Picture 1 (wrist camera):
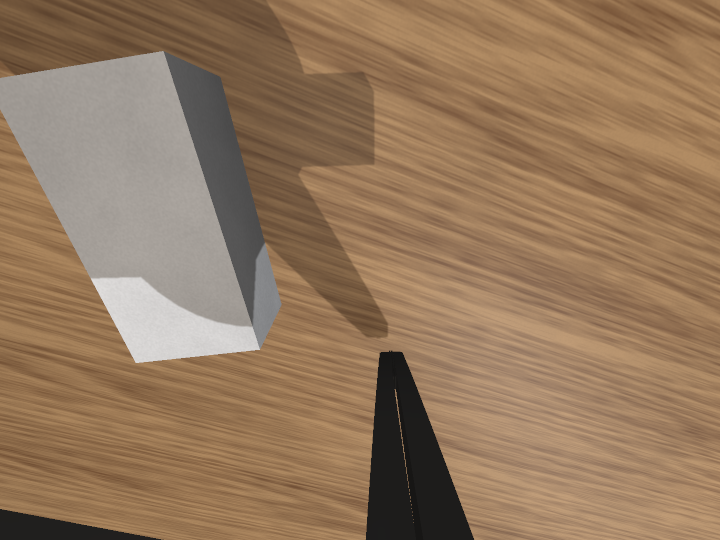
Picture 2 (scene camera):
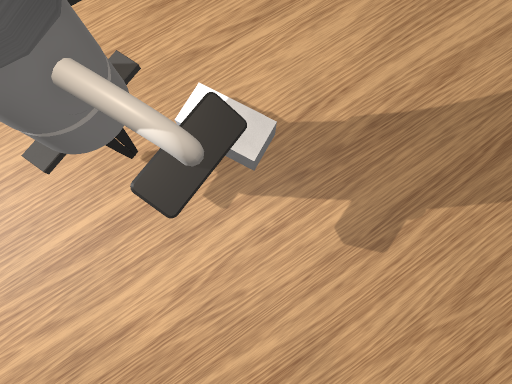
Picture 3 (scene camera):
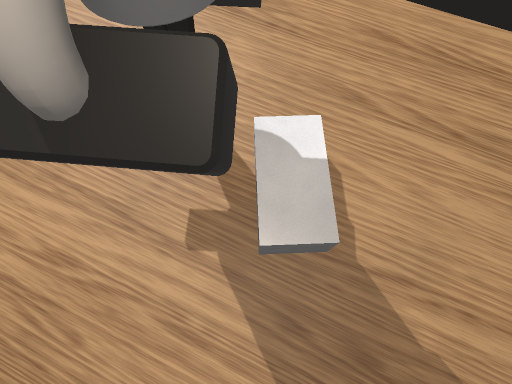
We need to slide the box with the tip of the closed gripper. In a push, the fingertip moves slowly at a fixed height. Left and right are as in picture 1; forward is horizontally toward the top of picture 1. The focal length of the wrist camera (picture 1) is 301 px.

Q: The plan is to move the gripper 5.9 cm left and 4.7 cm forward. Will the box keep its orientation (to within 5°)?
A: No.

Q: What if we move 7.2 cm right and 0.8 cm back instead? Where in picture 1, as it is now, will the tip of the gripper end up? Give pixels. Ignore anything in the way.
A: (561, 373)
